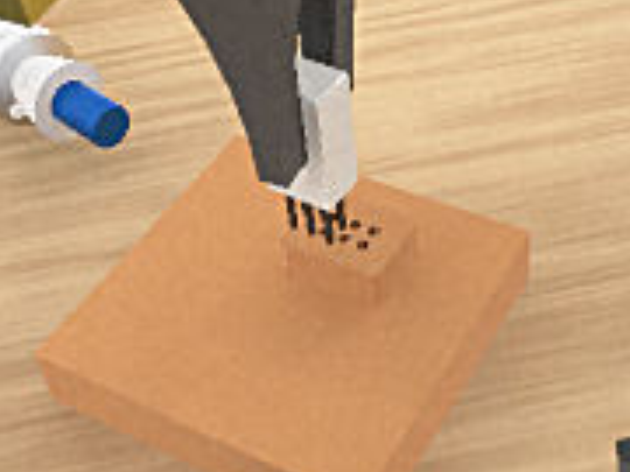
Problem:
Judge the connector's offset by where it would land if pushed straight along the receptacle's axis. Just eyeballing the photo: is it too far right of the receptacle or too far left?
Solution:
It's too far left.
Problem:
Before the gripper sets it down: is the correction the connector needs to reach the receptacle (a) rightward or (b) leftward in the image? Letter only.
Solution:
a
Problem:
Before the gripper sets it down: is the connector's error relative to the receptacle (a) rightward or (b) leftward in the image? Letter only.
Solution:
b
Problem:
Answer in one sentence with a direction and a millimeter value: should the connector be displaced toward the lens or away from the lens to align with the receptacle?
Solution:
It should be displaced 1.4 mm away from the lens.
